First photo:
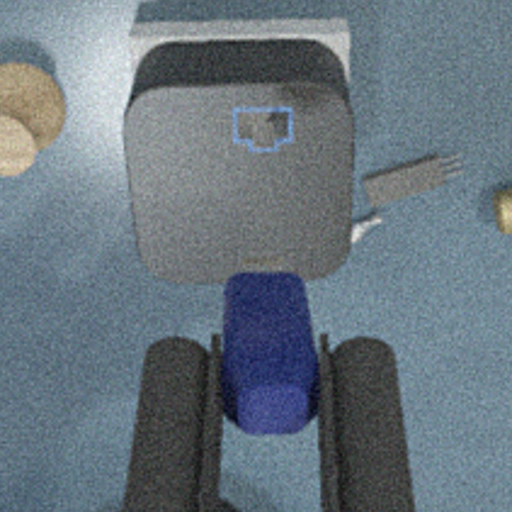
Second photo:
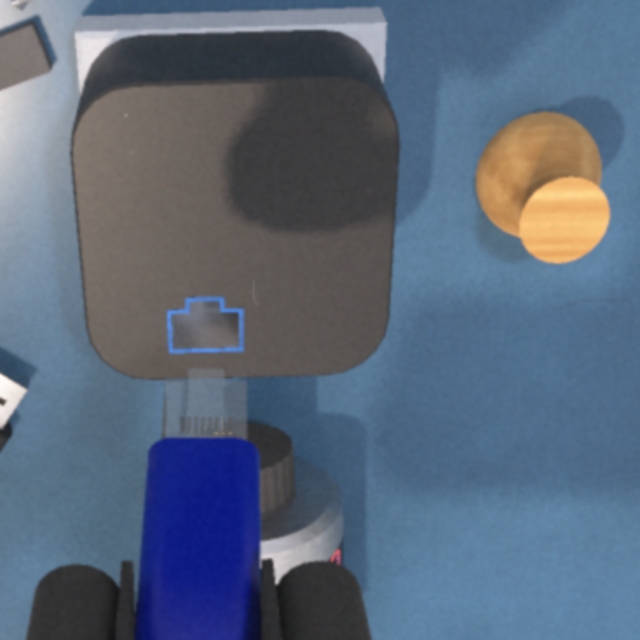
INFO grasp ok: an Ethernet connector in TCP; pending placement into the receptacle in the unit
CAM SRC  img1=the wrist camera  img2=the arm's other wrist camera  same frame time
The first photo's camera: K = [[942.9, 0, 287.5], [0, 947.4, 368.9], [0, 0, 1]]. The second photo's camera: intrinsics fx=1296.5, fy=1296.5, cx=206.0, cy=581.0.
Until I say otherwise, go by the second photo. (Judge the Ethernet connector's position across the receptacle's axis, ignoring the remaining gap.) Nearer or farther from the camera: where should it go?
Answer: farther
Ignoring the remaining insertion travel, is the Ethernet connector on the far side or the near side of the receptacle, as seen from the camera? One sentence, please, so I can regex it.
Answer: It is on the near side.
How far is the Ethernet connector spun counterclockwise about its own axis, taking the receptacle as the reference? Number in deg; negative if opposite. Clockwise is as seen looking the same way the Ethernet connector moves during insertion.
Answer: -1
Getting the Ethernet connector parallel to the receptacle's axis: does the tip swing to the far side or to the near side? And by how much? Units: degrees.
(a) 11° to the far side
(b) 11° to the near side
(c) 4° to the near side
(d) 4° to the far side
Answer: a
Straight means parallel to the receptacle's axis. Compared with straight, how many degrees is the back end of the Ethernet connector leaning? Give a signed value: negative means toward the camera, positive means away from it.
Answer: +11°
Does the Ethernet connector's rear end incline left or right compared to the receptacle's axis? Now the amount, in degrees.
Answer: 1° left
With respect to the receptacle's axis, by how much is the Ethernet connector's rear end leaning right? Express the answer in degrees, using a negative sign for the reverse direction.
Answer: -1
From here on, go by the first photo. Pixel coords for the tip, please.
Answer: x=263, y=272
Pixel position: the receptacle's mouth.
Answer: x=262, y=125
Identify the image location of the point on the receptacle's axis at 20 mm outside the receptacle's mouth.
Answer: x=263, y=165
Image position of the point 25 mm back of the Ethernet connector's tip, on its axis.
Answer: x=266, y=325
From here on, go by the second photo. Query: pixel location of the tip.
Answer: x=206, y=397
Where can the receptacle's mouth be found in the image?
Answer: x=205, y=330
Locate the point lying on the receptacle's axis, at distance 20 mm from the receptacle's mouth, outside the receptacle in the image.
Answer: x=205, y=385
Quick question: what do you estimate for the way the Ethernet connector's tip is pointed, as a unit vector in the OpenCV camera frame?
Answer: [0.02, -0.74, 0.67]
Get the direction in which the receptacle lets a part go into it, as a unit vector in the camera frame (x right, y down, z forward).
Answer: [0.00, -0.60, 0.80]
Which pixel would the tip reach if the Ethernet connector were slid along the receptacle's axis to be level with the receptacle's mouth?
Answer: x=205, y=271
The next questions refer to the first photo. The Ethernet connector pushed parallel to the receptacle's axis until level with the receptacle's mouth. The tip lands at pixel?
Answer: x=262, y=170
